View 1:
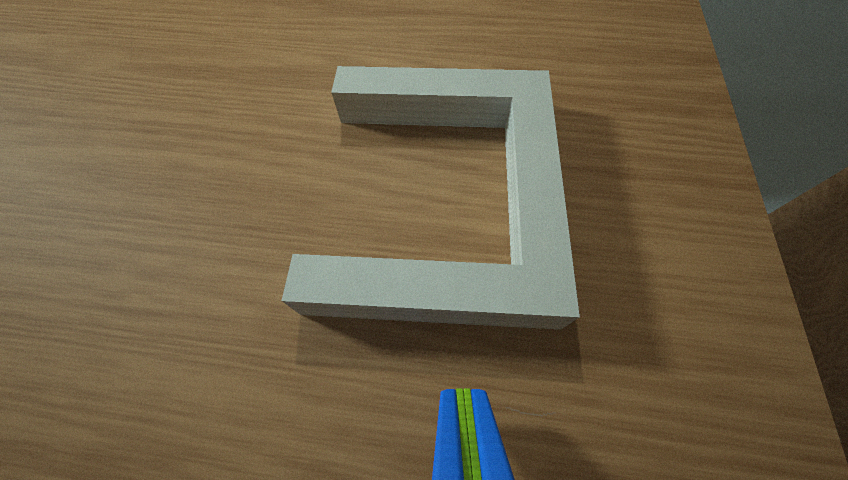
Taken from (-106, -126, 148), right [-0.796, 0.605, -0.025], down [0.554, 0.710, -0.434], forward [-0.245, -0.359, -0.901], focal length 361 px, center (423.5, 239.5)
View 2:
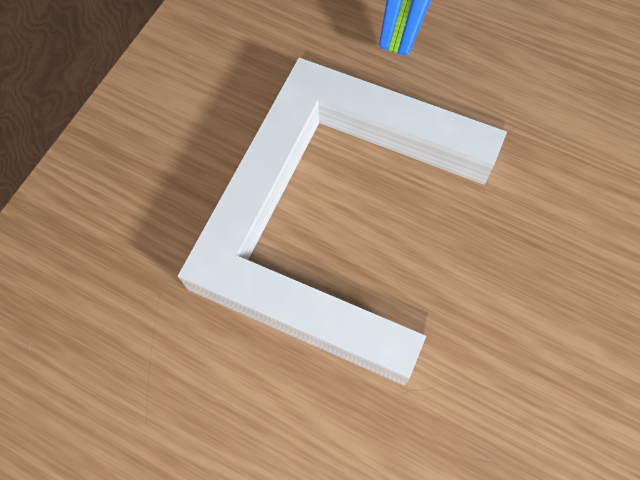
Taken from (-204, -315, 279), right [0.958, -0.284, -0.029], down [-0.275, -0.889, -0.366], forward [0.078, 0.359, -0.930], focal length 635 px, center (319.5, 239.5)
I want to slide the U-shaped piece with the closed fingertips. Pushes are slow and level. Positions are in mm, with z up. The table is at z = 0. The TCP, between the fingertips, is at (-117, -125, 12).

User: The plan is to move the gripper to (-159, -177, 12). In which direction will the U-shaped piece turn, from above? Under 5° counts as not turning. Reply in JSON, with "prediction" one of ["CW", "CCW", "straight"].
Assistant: {"prediction": "straight"}

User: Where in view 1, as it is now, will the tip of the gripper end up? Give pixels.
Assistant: (459, 223)

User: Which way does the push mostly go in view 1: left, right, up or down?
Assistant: up

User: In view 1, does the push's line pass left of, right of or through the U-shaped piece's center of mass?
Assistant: Through it
